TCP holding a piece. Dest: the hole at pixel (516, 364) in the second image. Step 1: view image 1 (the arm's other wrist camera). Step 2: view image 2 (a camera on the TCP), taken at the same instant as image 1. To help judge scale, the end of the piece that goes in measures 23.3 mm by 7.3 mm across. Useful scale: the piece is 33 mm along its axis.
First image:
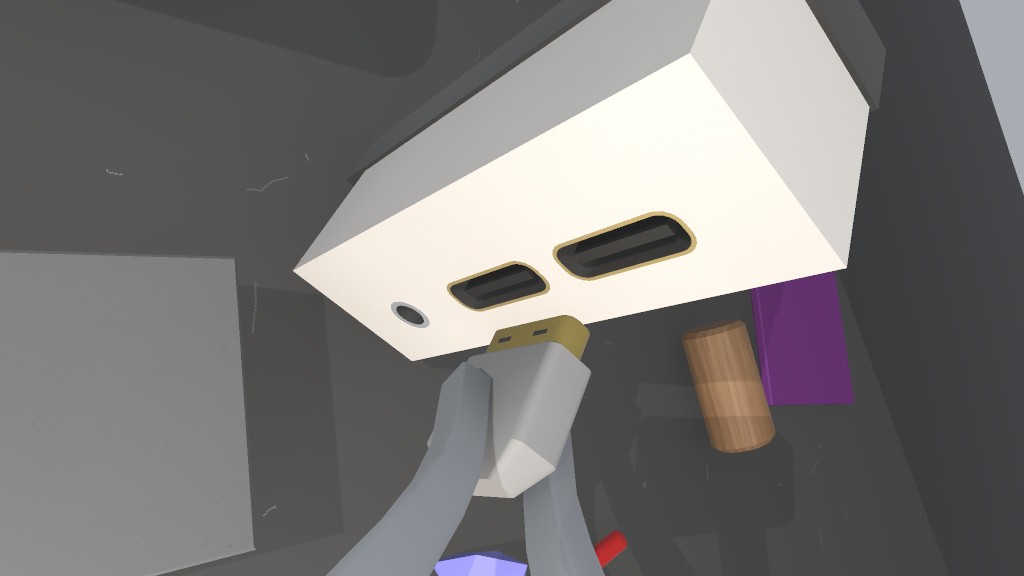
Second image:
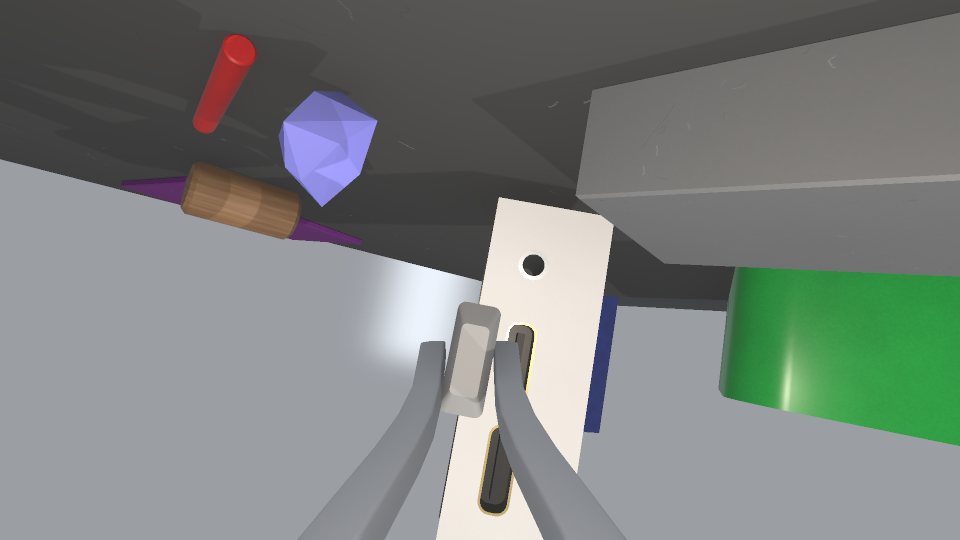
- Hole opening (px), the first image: (495, 288)
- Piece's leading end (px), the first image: (540, 332)
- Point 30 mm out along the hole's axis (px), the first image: (424, 430)
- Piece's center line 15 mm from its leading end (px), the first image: (512, 398)
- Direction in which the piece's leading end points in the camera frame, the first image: [0.36, -0.77, 0.53]
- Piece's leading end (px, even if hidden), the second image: (472, 353)
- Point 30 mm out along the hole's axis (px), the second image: (526, 372)
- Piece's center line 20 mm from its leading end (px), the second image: (470, 357)
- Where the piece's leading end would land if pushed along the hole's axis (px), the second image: (472, 353)
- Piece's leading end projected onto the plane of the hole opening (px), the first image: (541, 331)
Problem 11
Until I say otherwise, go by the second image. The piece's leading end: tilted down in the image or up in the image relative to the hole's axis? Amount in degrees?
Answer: 0°
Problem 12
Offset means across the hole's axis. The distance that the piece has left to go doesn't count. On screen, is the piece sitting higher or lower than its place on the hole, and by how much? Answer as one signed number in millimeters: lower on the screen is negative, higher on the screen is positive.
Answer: +3.1 mm
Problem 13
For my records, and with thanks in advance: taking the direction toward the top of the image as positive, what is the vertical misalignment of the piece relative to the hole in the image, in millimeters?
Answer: +3.1 mm
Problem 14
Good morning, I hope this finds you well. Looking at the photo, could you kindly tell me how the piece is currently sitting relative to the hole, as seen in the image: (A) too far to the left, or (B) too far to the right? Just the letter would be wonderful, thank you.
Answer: A
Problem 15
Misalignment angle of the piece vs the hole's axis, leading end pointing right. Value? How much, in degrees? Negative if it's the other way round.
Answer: 0
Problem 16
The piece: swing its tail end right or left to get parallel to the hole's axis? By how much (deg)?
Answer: 0°
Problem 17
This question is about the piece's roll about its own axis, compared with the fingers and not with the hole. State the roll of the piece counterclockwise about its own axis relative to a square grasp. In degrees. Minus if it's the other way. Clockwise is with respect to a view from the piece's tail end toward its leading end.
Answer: -11
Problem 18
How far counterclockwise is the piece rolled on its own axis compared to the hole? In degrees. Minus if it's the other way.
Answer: -1
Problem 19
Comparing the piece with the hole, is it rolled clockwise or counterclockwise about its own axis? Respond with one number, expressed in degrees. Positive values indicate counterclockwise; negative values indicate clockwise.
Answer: -1
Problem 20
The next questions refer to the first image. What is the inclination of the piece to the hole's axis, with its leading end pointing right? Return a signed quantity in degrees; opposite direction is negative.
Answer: 0
